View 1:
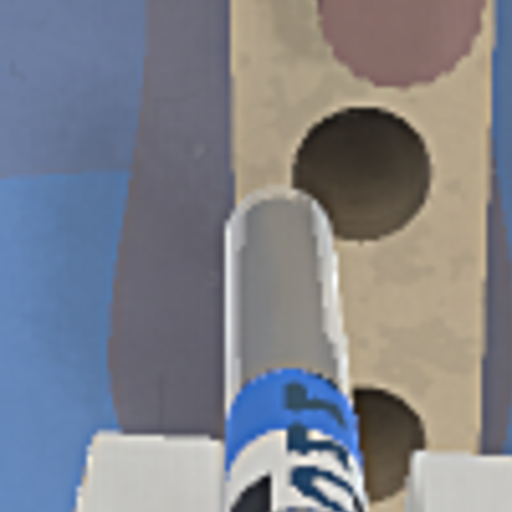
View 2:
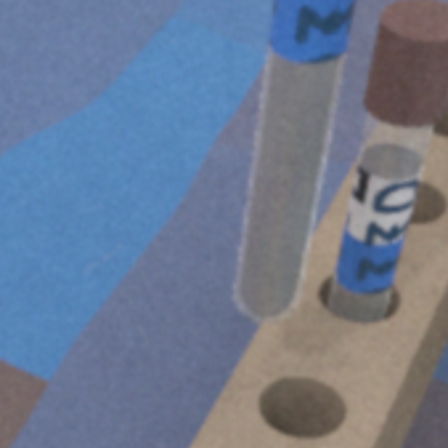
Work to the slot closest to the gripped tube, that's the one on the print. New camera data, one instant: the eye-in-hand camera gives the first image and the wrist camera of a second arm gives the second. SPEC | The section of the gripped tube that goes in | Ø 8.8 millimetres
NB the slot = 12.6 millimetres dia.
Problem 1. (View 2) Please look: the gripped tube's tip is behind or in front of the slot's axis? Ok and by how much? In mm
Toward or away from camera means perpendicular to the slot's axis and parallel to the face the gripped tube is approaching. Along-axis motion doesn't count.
2 mm behind

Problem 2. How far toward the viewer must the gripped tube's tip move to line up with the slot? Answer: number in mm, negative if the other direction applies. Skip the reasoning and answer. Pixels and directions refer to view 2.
2
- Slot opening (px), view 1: [361, 175]
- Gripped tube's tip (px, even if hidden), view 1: [277, 223]
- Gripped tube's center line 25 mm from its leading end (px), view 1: [284, 341]
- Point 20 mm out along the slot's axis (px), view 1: [375, 256]
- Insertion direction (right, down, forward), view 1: [-0.03, -0.50, 0.86]
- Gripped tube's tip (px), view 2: [263, 316]
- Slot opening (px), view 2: [302, 407]
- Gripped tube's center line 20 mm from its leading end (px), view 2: [283, 192]
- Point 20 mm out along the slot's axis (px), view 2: [324, 297]
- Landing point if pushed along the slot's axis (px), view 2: [251, 387]
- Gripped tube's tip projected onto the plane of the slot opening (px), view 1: [273, 170]

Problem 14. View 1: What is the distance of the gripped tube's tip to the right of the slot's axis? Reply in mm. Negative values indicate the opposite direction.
-8

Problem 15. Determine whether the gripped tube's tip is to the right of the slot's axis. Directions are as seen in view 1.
No

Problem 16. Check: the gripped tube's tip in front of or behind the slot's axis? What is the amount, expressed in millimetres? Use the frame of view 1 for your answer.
1 mm in front

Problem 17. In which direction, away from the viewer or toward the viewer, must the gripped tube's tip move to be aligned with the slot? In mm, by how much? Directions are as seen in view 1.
1 mm away
